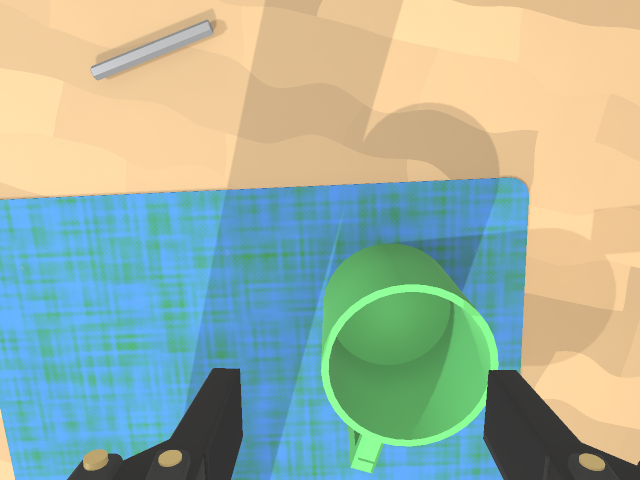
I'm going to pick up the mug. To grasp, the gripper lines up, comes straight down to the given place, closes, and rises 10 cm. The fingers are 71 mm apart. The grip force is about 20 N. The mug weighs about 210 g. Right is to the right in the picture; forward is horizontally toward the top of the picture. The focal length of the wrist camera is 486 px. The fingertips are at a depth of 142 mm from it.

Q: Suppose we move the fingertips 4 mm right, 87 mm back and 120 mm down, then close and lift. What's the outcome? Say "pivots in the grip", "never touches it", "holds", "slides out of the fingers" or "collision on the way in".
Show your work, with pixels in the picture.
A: Open fingertips: (291, 425) and (415, 426)
Their height above the table: 38 mm
Way in: clear.
The fingers overlap it by 30 mm from their tips.
Width at the pads: 18 mm
Once gripped, the pads press on it head-on.
Weight: about 210 g
Center of mass: (392, 337), 56 mm horizontally from the middle of where it's gripped
The pads can hold that.
Answer: holds

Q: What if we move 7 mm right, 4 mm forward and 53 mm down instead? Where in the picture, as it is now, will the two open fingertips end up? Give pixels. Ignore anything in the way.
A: (282, 319) and (462, 320)

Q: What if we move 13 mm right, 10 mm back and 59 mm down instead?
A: (298, 348) and (470, 349)

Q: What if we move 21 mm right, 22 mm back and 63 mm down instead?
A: (319, 370) and (485, 371)

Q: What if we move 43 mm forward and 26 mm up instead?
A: (214, 294) and (537, 295)

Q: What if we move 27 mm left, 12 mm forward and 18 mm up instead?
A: (118, 397) and (401, 399)

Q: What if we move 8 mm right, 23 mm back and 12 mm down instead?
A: (274, 448) and (493, 450)
